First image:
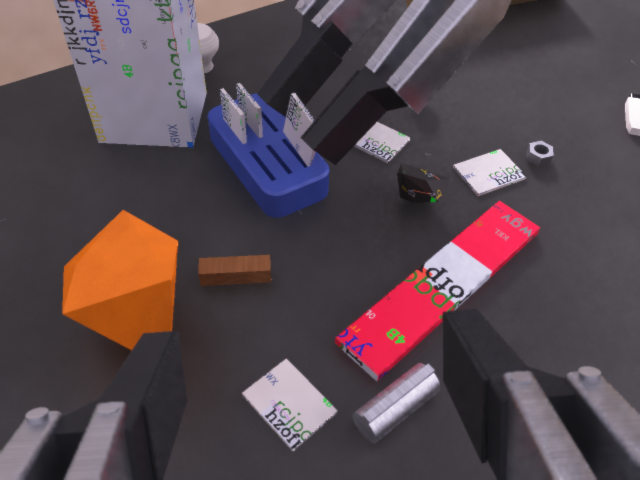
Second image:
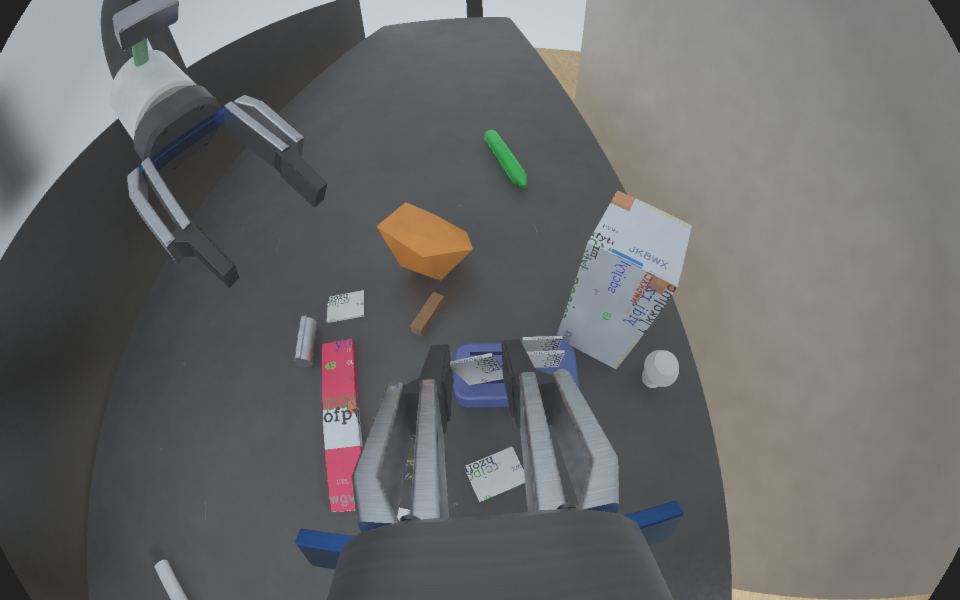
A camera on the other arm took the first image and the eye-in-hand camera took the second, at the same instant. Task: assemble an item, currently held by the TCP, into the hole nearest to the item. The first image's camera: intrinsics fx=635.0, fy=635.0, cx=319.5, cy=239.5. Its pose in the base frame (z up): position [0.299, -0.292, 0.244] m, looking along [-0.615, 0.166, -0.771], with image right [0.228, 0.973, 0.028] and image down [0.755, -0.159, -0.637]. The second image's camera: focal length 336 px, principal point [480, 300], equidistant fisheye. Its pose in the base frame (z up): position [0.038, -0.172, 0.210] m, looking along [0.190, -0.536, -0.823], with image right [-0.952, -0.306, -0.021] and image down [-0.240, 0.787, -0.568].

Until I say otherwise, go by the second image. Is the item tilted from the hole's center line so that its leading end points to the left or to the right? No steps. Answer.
right

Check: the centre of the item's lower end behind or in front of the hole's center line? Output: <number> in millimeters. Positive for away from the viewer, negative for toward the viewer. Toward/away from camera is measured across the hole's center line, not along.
-0.7

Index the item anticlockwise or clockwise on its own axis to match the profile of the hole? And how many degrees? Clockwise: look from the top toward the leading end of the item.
4 degrees clockwise

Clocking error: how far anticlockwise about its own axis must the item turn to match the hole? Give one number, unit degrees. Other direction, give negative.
-4
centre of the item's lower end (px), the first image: [297, 148]
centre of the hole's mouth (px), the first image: [294, 152]
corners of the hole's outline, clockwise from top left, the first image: [281, 139], [285, 138], [309, 166], [304, 167]
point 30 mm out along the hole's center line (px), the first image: [294, 106]
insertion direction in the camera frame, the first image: [-0.03, 0.64, 0.77]
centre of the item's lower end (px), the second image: [488, 380]
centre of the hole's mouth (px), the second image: [489, 381]
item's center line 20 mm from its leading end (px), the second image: [477, 367]
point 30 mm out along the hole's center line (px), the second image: [490, 361]
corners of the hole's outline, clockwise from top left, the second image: [469, 379], [509, 379], [510, 382], [469, 383]
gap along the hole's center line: 3.6 mm
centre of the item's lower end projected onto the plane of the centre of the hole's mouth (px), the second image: [488, 382]
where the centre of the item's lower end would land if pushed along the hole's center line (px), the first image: [297, 153]
